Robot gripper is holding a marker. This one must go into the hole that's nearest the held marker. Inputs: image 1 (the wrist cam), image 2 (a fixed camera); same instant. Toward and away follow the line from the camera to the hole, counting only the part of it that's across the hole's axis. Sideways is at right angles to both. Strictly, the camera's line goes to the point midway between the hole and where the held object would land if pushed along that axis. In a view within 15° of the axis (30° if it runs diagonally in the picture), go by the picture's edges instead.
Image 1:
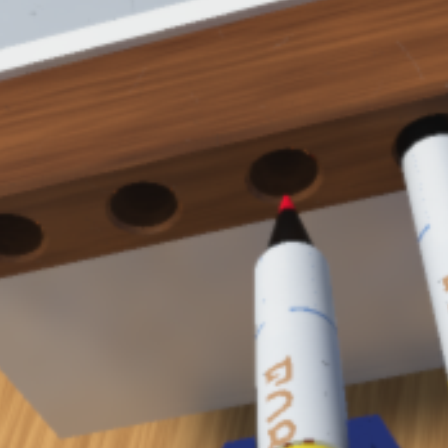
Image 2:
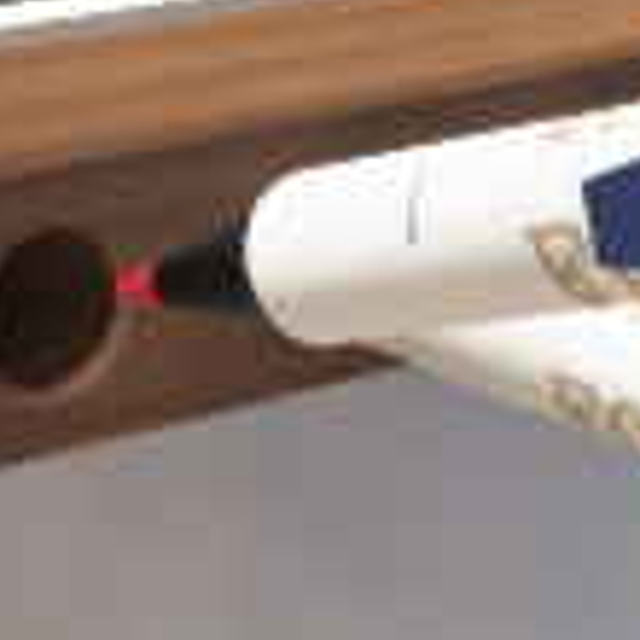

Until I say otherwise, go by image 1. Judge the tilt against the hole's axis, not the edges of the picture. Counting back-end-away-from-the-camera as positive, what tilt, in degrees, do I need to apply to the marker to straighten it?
19 degrees
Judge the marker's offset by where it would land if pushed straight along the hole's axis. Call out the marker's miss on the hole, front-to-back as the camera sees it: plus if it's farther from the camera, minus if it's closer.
-4 mm
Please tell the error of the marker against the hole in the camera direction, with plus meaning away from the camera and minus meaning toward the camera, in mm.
-4 mm
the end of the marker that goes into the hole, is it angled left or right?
right
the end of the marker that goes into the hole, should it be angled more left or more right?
left
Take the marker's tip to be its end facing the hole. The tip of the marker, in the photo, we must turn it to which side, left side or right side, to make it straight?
left
